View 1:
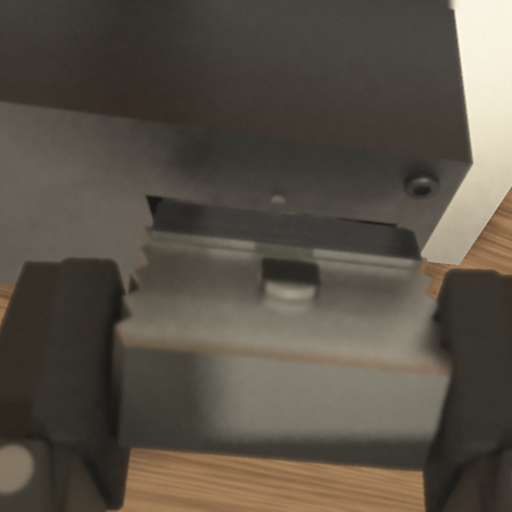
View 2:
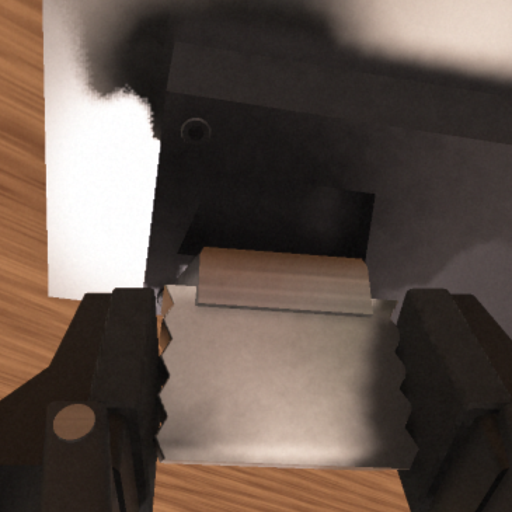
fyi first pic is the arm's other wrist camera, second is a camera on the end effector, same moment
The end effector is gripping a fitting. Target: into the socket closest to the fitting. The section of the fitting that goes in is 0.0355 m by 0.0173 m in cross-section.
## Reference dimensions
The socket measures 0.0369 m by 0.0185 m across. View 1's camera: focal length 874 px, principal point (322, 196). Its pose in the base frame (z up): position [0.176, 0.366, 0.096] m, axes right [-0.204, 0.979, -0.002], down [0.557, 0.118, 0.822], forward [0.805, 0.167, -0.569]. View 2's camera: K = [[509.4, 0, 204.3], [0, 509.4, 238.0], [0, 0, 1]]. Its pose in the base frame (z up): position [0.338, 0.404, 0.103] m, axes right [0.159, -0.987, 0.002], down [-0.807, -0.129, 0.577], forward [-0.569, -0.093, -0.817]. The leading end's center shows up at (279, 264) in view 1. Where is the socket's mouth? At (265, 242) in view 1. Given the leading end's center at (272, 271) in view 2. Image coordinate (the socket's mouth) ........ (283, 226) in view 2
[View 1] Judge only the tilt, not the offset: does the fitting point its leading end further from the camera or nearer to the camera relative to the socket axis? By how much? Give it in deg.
29° further

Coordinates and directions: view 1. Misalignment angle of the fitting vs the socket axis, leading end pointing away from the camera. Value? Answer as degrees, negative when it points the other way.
29

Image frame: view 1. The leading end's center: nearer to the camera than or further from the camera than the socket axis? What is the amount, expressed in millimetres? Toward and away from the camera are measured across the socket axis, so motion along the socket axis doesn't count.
5.2 mm nearer

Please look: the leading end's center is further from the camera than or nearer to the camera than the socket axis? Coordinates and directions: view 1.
nearer

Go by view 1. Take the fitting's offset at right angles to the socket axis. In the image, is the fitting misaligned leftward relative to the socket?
No

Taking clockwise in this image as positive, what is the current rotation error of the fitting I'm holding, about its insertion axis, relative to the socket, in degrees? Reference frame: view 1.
-2°

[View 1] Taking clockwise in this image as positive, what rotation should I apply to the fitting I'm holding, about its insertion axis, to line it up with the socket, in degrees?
+2°

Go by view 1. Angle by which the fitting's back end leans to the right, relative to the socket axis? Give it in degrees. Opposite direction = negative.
1

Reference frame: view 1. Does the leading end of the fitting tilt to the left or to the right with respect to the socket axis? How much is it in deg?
1° left
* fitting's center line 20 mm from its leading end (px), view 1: (281, 348)
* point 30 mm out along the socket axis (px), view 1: (256, 435)
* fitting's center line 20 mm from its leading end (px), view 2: (275, 386)
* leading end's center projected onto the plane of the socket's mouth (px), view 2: (268, 248)
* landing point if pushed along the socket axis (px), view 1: (281, 224)

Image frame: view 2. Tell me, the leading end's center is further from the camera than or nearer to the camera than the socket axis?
further
